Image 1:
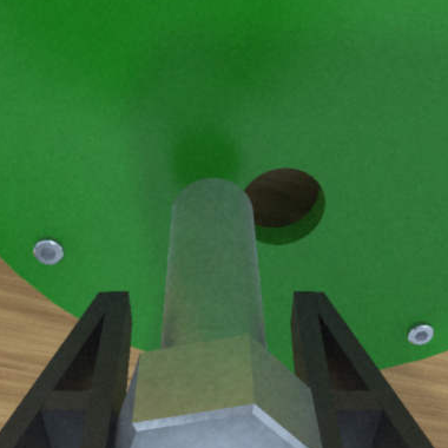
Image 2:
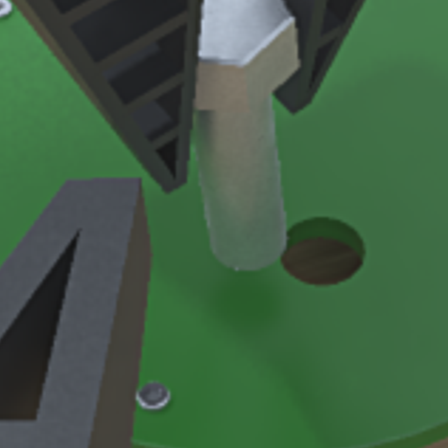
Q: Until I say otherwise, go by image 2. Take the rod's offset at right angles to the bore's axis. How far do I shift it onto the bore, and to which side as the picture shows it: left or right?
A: 11 mm to the right

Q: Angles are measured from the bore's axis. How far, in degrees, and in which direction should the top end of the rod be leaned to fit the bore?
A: 3.9° to the right

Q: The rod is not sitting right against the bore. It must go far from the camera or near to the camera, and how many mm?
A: Far from the camera, by 4 mm.
